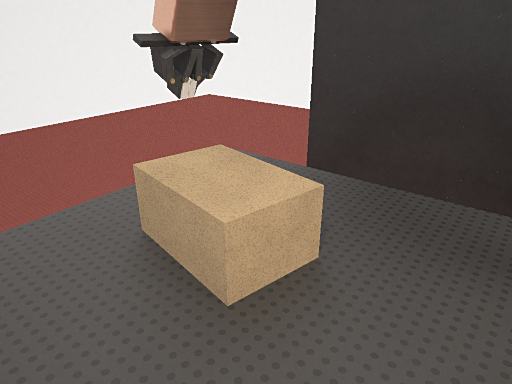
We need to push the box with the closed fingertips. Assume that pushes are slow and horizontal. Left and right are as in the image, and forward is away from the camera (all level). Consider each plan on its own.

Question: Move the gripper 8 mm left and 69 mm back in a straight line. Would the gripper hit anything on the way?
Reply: No.

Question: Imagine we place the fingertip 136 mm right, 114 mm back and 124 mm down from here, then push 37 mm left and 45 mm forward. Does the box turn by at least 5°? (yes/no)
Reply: yes

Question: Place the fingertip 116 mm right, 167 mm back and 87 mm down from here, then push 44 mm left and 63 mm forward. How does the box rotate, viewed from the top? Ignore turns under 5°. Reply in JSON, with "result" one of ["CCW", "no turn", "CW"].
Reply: {"result": "no turn"}

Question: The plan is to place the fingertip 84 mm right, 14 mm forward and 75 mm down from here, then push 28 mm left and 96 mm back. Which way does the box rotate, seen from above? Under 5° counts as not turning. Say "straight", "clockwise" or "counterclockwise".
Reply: clockwise

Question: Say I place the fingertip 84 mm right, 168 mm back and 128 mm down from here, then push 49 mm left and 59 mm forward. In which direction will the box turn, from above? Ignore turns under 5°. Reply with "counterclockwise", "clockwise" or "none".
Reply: clockwise

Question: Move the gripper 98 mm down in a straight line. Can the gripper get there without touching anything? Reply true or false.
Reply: false

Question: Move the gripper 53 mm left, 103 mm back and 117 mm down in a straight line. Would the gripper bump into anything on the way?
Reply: Yes.

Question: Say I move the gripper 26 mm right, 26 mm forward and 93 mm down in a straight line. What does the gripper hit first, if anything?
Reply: The box

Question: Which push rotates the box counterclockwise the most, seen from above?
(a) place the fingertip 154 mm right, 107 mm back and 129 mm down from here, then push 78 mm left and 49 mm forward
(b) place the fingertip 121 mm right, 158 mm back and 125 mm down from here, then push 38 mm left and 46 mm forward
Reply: (a)
